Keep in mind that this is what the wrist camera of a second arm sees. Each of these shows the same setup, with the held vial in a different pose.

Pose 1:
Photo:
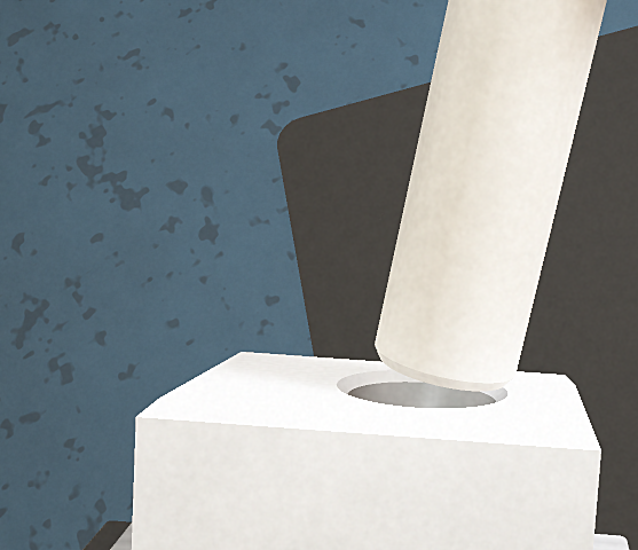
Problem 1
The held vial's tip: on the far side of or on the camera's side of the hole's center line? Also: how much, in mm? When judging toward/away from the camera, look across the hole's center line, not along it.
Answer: 0.5 mm to the camera's side
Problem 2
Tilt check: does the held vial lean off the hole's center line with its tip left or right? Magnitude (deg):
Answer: 9° left
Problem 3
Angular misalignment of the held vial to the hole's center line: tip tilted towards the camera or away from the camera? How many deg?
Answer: 5° away

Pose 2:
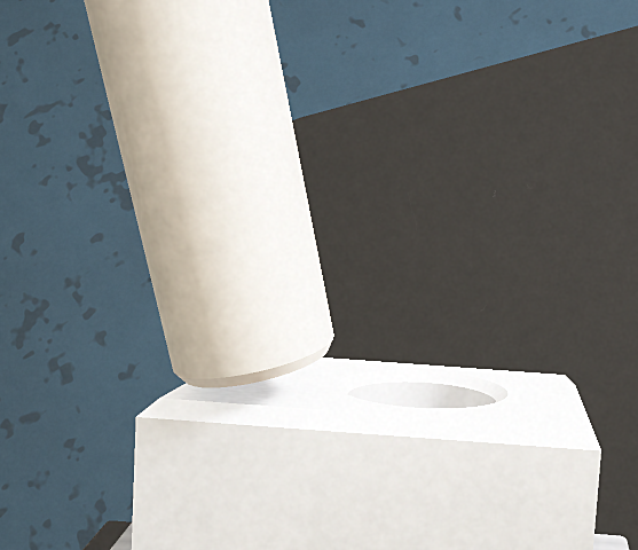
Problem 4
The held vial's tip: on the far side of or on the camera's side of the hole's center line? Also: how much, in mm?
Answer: 5.1 mm to the camera's side
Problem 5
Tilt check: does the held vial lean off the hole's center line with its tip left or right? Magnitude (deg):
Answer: 13° right
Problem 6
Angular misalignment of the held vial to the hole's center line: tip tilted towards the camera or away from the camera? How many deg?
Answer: 6° away

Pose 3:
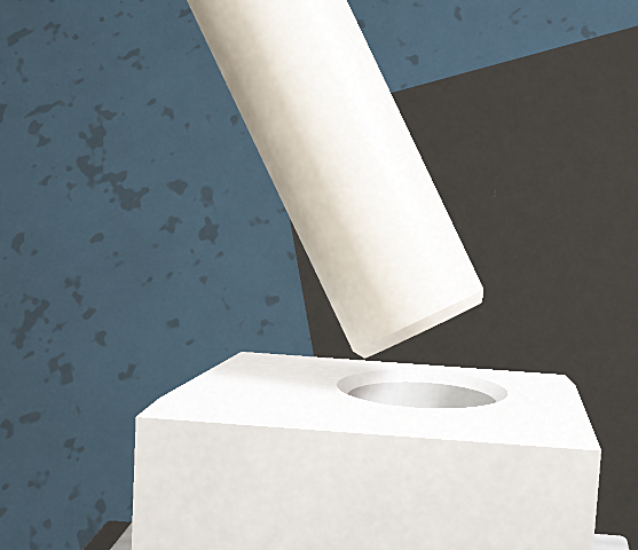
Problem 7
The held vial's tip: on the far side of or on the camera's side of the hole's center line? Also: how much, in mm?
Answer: 0.1 mm to the far side
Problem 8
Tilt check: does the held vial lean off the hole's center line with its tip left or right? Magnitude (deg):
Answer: 29° right
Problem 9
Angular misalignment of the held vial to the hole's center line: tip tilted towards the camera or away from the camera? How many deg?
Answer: 8° towards

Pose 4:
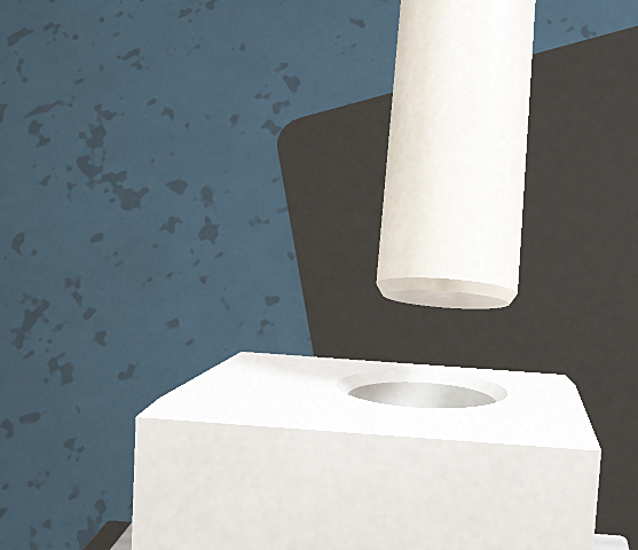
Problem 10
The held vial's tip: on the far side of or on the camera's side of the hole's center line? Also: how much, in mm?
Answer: 1.5 mm to the far side
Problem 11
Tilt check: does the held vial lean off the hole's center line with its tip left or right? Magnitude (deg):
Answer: 1° left
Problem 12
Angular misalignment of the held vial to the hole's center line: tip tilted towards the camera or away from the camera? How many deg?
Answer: 14° towards

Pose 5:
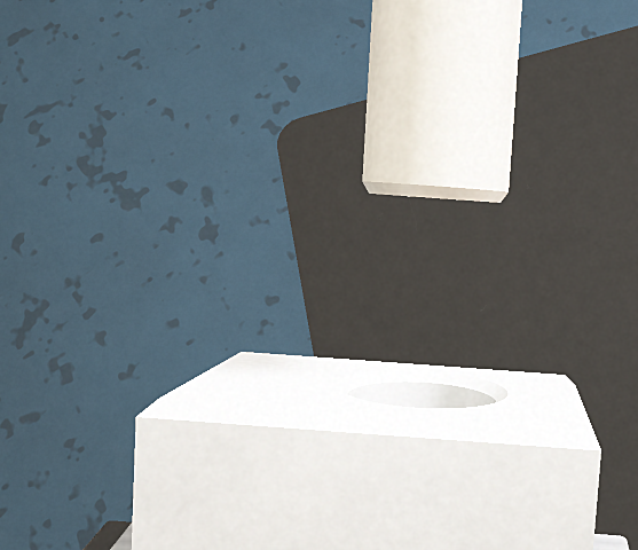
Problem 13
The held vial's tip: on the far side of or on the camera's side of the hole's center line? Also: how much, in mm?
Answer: 0.0 mm
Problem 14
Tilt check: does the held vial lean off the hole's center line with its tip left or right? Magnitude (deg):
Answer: 0°
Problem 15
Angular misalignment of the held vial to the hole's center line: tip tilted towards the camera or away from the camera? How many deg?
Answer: 0°

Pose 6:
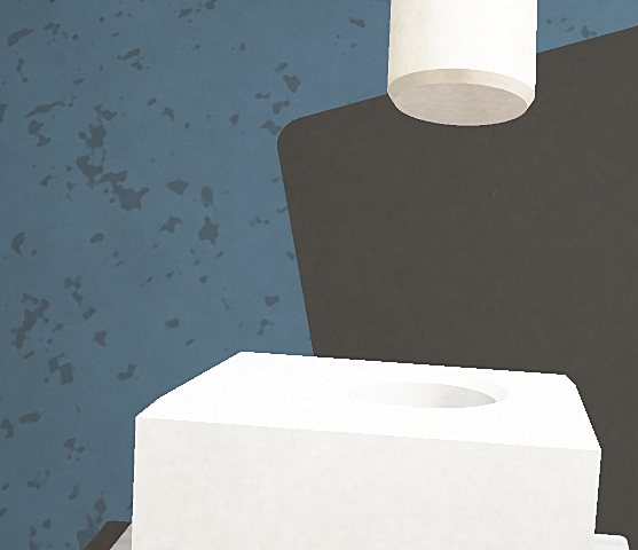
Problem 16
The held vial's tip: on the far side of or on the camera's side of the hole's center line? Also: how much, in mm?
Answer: 0.4 mm to the camera's side
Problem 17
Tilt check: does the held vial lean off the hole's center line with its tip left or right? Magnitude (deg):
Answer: 2° right
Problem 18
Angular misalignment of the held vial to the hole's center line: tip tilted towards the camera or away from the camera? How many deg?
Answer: 12° towards

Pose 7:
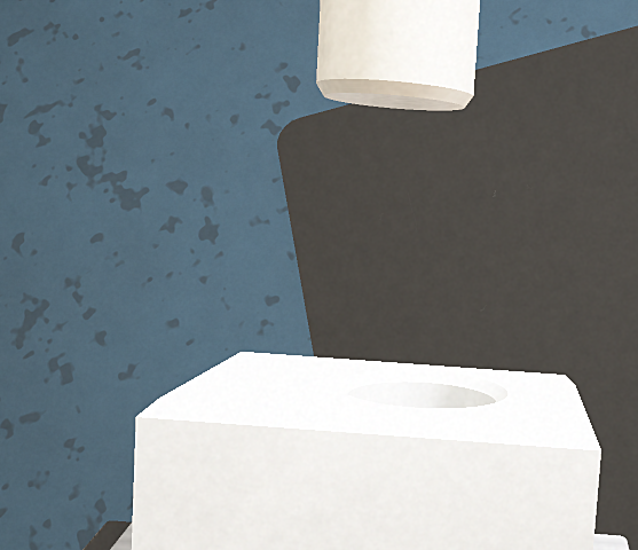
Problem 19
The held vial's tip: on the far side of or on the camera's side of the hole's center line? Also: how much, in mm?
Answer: 4.1 mm to the camera's side
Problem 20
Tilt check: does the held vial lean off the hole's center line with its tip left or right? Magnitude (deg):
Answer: 0°
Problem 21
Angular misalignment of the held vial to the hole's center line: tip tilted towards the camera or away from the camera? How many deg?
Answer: 1° away

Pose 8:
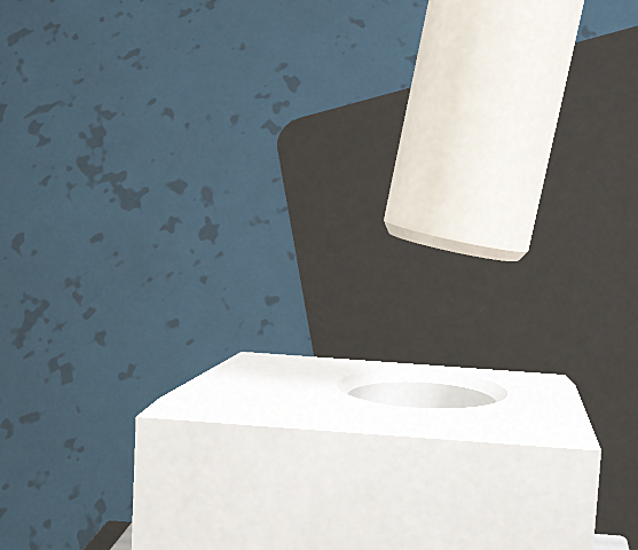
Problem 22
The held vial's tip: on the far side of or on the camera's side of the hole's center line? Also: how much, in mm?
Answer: 1.2 mm to the camera's side
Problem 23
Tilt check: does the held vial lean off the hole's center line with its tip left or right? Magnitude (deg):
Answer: 8° left
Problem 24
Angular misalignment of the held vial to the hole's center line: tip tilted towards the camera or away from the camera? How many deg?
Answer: 2° away
